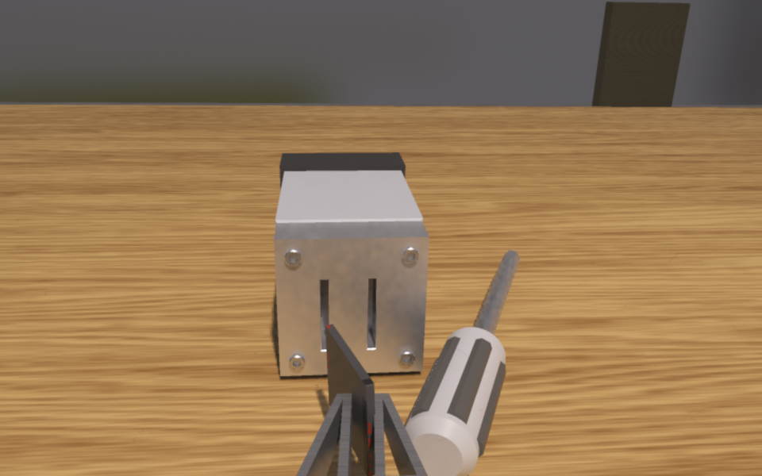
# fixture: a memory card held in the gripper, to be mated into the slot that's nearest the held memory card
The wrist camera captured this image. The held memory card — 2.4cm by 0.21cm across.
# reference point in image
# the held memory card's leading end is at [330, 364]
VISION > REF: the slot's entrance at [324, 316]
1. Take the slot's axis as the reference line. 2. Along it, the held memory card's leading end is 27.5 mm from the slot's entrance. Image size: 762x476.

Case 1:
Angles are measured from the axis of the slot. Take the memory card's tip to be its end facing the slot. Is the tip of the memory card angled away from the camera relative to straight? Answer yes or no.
yes

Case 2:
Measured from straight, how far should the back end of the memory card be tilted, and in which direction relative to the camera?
3°, away from the camera

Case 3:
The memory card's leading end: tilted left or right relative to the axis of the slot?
left

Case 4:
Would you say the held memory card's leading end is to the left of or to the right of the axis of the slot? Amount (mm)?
1.3 mm right

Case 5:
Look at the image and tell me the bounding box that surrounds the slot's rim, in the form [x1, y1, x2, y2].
[320, 280, 329, 350]

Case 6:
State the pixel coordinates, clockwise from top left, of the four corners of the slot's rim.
[320, 280], [328, 280], [329, 350], [321, 350]

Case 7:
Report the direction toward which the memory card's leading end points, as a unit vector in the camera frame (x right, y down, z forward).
[-0.35, -0.29, 0.89]

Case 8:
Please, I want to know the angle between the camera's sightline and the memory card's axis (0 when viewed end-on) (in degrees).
33

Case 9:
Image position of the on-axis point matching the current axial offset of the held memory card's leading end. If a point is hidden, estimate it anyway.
[325, 365]

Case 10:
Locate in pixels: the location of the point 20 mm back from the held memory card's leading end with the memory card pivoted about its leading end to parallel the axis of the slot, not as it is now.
[332, 410]

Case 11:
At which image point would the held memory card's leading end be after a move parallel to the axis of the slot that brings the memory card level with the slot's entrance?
[329, 315]
